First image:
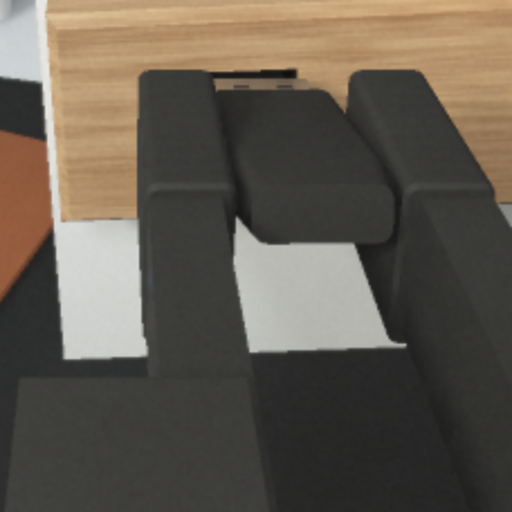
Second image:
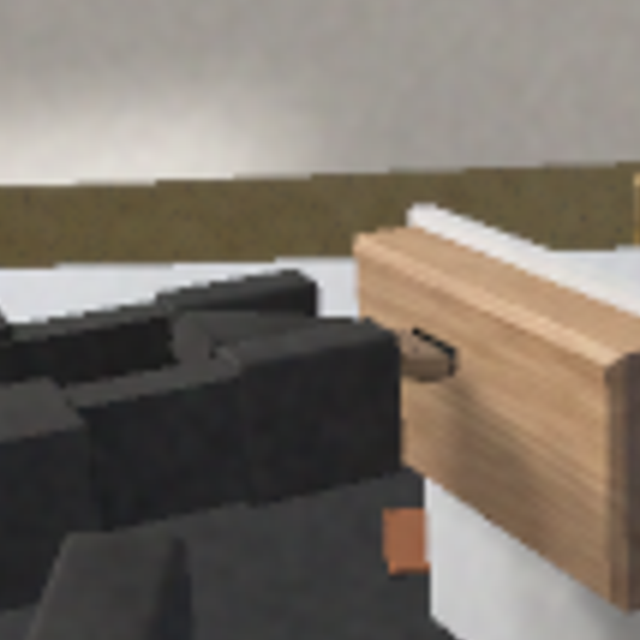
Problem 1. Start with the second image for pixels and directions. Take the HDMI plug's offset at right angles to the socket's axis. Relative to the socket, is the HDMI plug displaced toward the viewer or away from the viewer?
Toward the viewer
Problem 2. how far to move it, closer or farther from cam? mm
farther, 1 mm
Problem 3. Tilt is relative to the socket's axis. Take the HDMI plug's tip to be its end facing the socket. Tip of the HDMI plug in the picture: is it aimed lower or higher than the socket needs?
lower
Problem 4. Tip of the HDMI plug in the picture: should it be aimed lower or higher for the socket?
higher
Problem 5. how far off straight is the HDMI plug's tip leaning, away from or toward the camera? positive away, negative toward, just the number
+6°
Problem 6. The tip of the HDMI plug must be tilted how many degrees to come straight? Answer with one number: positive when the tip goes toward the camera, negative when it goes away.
+6°
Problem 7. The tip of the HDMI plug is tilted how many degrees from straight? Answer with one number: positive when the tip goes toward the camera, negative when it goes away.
-6°
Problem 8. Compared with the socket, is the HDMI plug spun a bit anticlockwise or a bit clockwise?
clockwise
